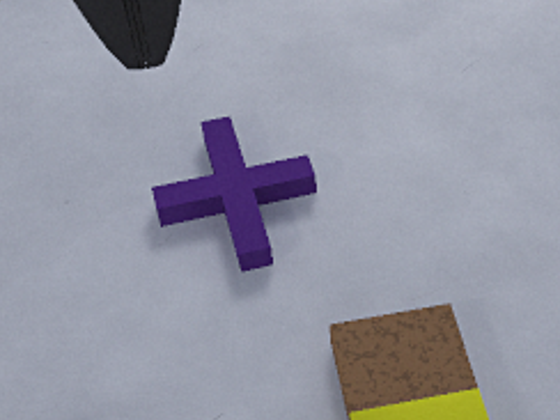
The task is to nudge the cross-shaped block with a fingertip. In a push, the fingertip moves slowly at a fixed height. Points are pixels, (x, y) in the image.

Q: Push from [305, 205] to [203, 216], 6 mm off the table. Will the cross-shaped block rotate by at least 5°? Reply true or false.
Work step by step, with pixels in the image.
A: In the image, it goes mostly left.
The center of mass is at [235, 190].
The push's line passes below the center of mass.
Pushing left, below the center of mass, turns it clockwise.
Answer: true
